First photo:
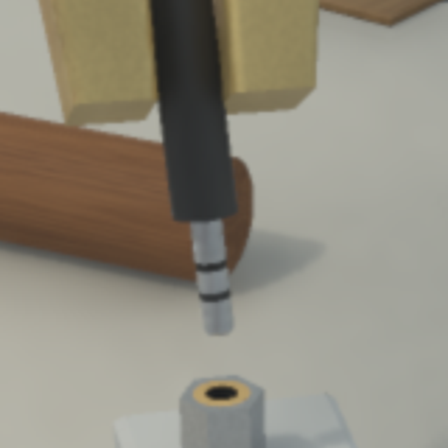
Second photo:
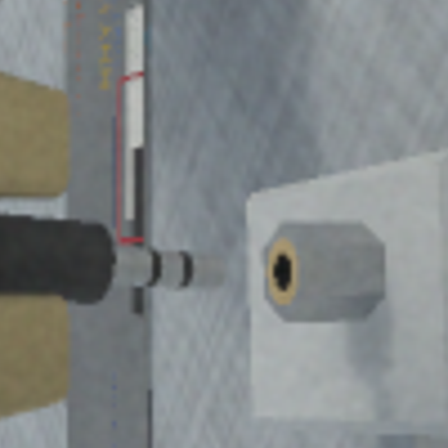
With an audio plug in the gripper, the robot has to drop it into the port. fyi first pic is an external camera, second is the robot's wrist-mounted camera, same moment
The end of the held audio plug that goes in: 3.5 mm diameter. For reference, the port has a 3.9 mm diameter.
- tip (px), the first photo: [219, 333]
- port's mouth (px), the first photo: [221, 393]
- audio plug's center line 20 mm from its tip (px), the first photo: [198, 161]
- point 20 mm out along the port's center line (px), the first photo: [215, 233]
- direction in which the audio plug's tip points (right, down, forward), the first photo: [0.11, 0.94, 0.33]
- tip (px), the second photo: [219, 273]
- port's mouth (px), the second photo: [283, 271]
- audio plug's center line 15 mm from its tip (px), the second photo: [84, 262]
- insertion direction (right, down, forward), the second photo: [0.88, 0.00, 0.48]
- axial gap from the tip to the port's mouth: 7.2 mm
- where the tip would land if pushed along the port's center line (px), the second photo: [286, 273]
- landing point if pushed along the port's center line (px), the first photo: [221, 390]

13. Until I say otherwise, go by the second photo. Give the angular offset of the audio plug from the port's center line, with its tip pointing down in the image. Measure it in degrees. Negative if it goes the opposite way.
4

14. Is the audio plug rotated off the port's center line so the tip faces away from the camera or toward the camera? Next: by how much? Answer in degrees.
away, 10 deg

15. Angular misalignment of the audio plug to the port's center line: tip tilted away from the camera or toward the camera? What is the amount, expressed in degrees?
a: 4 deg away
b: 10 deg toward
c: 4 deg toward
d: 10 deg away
d
